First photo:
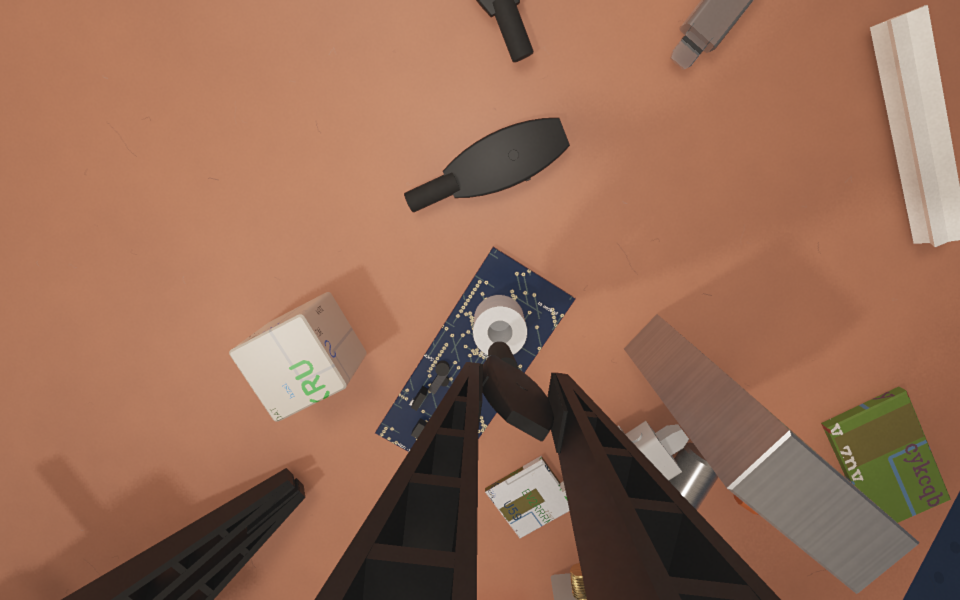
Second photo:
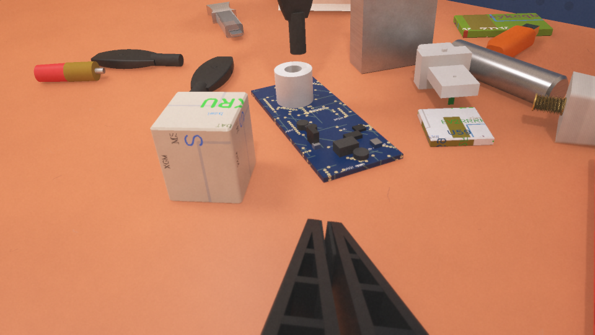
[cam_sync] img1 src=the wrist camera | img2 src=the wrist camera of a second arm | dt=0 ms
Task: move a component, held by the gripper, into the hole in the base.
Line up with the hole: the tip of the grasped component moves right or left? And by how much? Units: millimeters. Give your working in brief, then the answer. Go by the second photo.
Tip at (298,52), hole at (293,68)
Gap along the axis ≈ 8.8 mm
Pushed straight in, it lands at (299,70)
Its miss has a component of 6.0 px right
Scale that way ≈ 2.11 px/mm
Offset = 6.0 / 2.11 = 2.8 mm
So: 2.8 mm left
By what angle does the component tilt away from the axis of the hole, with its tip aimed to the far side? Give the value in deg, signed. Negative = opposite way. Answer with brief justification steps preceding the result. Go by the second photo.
If it were straight, the component would be seen about 69° from end-on
It's seen about 75° from end-on
Its rear end leans 75 - 69 = 6° to the far side, so its tip points to the near side
So: -6
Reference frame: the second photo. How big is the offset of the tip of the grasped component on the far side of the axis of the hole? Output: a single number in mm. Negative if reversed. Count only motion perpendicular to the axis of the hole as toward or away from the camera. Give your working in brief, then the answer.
The second photo: tip at (298,52), hole at (293,68)
The first photo: tip at (499,352), hole at (500,332)
Let g be the gap along the axis, d the offset away from the second photo's camera, and s the offset to the right in the second photo
s ≈ 2.8 mm
In the second photo it looks 7.1 mm out along the axis: 0.92 g + 0.39 d = 7.1
In the first photo it looks -0.8 mm across the axis (right is positive): 0.86 d + 0.52 s = -0.8
Solving: g = 8.8 mm, d = -2.6 mm
So: -2.6
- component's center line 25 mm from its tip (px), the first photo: (508,377)
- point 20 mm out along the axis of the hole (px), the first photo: (501,352)
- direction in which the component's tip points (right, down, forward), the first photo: [-0.08, -0.19, 0.98]
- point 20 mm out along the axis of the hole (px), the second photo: (290,27)
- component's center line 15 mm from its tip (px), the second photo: (296,19)
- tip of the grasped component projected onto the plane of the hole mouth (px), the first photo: (498,343)
